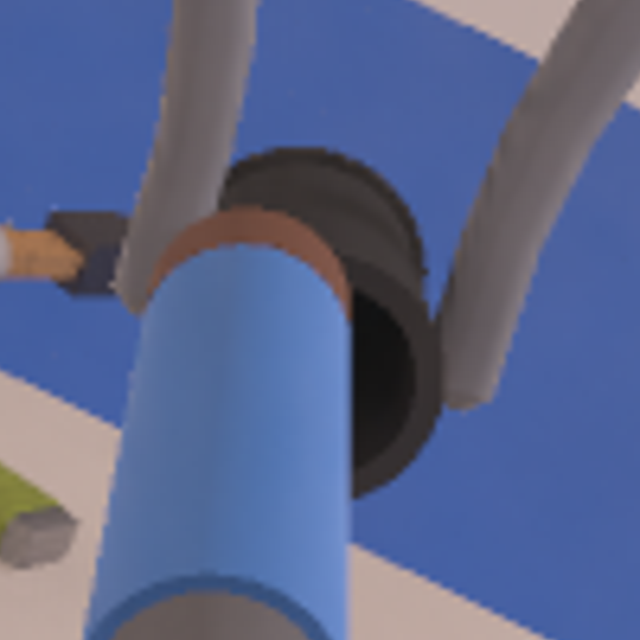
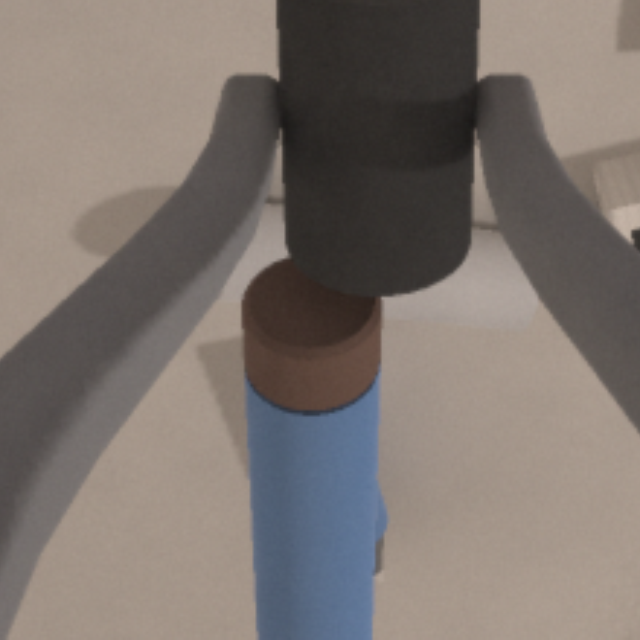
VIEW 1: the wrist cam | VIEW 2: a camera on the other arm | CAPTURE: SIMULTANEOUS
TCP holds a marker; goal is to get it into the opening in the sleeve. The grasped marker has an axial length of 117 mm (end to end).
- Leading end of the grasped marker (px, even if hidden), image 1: (248, 301)
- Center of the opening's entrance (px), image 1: (313, 381)
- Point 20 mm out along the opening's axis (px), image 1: (322, 441)
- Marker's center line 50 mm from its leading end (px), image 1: (228, 513)
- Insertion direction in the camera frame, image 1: [0.00, -0.33, 0.94]
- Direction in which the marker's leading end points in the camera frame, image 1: [0.05, -0.41, 0.91]
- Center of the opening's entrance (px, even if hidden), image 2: (378, 234)
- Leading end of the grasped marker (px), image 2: (311, 298)
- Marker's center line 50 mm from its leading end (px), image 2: (313, 532)
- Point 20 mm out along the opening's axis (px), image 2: (378, 347)
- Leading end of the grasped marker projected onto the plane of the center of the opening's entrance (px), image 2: (311, 267)
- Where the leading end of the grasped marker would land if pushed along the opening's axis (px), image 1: (247, 288)
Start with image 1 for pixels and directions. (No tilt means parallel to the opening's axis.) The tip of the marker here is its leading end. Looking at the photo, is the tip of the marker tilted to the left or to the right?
To the right.
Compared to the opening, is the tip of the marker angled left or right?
Right.
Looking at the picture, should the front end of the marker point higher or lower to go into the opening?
lower
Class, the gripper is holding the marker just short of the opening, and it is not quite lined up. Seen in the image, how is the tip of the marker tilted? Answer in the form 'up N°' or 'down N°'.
up 5°
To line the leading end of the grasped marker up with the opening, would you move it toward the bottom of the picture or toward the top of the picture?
Down
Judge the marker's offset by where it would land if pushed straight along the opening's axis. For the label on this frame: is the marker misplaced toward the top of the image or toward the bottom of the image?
Top
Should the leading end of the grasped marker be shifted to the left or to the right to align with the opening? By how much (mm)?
Right, 6 mm
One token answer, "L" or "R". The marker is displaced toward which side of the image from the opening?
L
